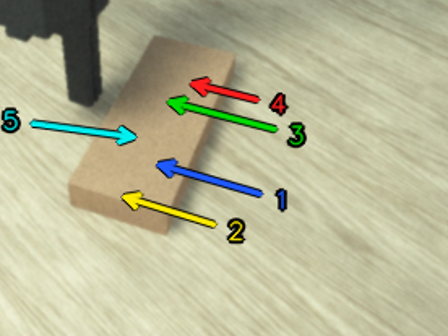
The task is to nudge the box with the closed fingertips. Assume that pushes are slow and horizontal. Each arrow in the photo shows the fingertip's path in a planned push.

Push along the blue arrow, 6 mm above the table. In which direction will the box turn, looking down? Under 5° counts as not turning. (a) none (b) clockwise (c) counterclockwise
b
